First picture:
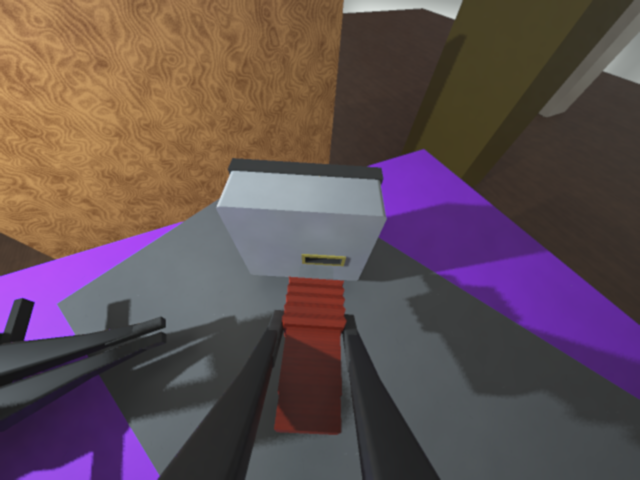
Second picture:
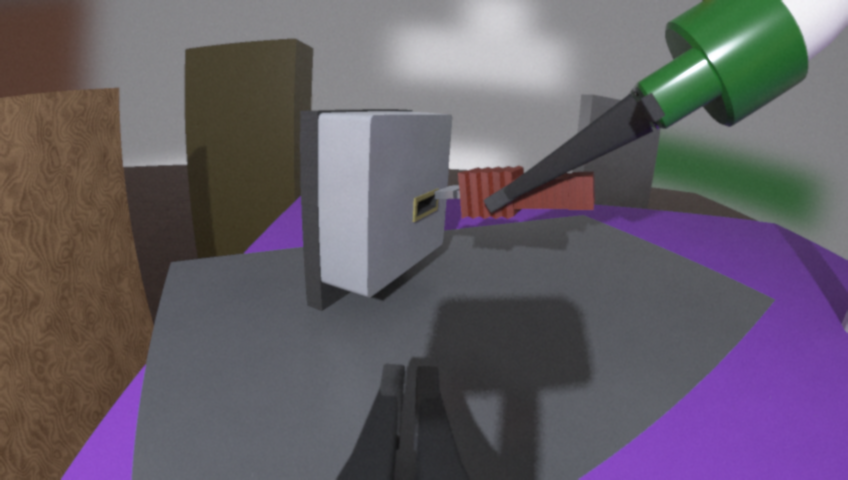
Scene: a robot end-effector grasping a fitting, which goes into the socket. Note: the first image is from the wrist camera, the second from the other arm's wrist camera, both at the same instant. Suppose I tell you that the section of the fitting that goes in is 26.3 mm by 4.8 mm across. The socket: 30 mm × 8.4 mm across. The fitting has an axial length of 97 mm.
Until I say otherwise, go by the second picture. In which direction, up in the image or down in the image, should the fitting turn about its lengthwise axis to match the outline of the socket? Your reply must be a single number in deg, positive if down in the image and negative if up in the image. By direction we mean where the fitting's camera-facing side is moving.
1.4

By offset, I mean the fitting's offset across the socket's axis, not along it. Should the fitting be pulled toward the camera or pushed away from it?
pushed

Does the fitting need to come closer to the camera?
No.

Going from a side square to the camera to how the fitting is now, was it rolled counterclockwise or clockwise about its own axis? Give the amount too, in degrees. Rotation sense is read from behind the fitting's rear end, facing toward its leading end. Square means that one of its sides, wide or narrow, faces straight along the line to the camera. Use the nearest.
counterclockwise, 8.1 degrees

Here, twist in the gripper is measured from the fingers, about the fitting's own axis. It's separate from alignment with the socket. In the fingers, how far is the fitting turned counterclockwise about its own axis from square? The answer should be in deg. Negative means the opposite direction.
-1.3

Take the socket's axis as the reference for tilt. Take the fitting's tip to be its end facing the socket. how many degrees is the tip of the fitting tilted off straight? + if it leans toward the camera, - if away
-2.9°

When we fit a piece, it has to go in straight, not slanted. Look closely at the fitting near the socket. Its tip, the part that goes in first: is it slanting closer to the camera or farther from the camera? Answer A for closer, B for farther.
B

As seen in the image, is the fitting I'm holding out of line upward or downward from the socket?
upward

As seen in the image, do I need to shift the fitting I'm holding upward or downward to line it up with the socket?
downward

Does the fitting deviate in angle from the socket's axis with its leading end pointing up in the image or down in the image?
down

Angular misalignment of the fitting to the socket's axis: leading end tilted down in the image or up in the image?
down
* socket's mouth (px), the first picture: x=323, y=260
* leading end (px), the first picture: x=316, y=268
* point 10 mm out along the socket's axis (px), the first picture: x=322, y=271
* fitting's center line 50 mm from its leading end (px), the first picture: x=313, y=331
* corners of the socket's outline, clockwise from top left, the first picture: x=306, y=257, x=341, y=259, x=339, y=264, x=306, y=262
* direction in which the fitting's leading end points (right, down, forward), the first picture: [0.03, -0.71, 0.70]
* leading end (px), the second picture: x=442, y=192
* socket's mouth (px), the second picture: x=427, y=204
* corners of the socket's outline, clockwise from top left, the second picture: x=418, y=203, x=436, y=194, x=435, y=205, x=417, y=215
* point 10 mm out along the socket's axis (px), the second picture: x=440, y=206
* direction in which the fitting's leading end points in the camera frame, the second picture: [-0.89, -0.02, 0.46]
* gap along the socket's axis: 13 mm
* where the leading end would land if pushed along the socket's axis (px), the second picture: x=424, y=189
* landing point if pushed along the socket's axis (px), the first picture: x=317, y=253

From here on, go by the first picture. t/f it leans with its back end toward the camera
true

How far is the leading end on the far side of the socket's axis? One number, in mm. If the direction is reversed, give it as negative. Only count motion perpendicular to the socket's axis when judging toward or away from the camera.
-12

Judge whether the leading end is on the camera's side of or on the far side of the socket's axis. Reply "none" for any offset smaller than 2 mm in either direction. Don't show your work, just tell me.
camera's side
